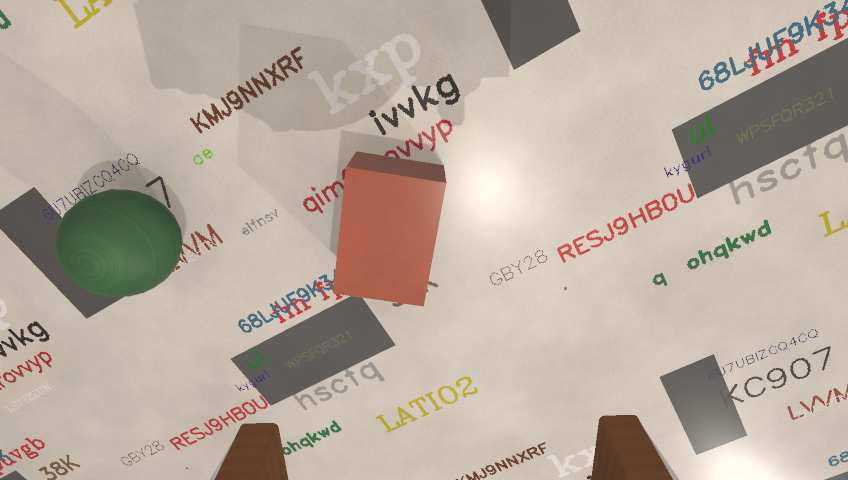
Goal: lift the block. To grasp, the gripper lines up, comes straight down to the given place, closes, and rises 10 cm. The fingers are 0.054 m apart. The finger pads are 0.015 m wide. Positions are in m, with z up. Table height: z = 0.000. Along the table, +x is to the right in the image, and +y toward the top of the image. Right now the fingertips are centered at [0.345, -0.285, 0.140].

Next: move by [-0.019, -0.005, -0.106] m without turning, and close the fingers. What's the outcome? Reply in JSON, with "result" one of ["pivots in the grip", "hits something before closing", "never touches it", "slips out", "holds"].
{"result": "never touches it"}

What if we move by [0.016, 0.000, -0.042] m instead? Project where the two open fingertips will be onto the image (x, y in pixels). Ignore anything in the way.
[391, 330] and [602, 325]

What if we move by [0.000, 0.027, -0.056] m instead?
[332, 213] and [537, 207]

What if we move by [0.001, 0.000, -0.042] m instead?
[333, 331] and [543, 325]
